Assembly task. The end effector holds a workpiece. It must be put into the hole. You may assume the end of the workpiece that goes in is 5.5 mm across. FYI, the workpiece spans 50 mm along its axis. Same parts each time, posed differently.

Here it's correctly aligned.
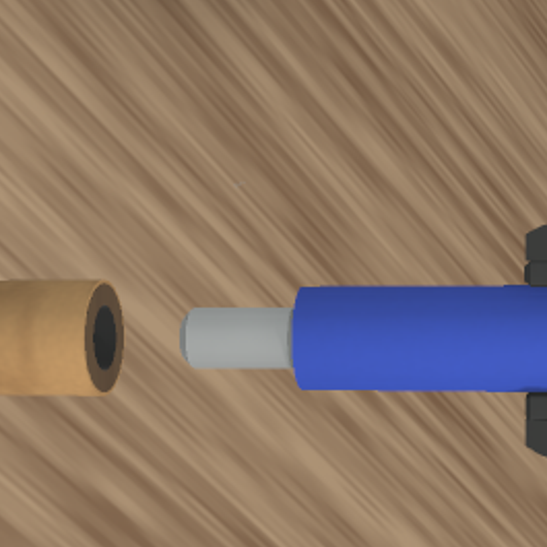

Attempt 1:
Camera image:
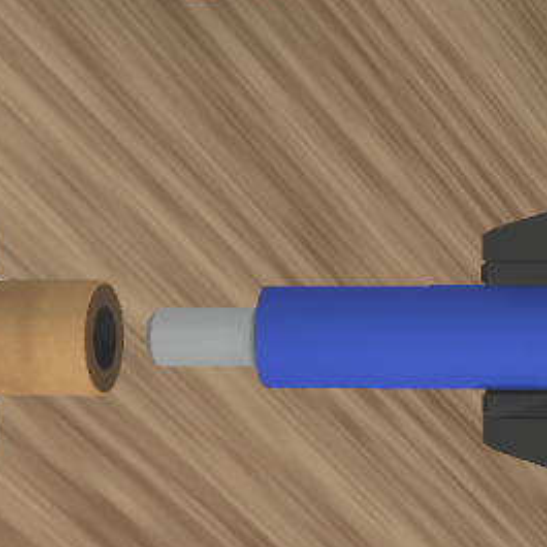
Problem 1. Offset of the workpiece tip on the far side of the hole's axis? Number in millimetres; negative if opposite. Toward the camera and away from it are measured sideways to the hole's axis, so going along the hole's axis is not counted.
1.8

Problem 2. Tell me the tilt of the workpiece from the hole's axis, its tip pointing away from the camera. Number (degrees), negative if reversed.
0

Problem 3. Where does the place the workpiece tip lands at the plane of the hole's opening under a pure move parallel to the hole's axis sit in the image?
(111, 336)

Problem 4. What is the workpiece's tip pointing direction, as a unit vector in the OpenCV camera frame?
[-0.98, 0.00, 0.18]

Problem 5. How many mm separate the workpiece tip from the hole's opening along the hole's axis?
4.0 mm
